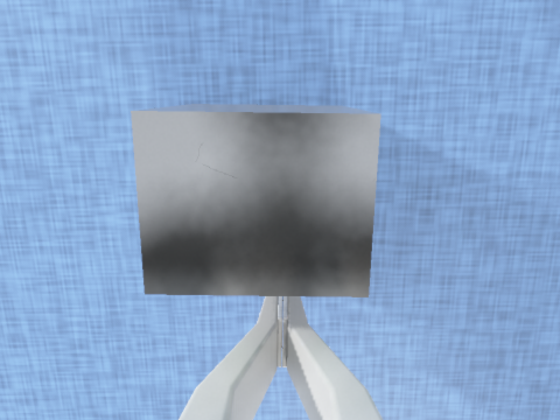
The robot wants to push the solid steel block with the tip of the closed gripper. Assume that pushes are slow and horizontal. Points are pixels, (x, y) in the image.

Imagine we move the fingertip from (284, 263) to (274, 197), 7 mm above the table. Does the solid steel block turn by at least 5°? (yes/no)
no
